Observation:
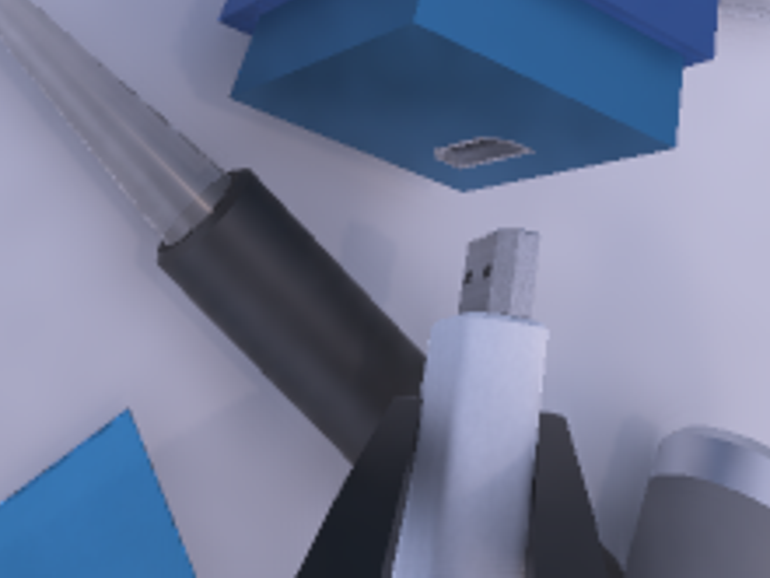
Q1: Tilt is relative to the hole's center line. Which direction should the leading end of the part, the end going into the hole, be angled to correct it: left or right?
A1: right

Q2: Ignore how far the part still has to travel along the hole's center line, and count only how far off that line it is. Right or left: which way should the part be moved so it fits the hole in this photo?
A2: left

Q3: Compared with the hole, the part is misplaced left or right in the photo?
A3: Right
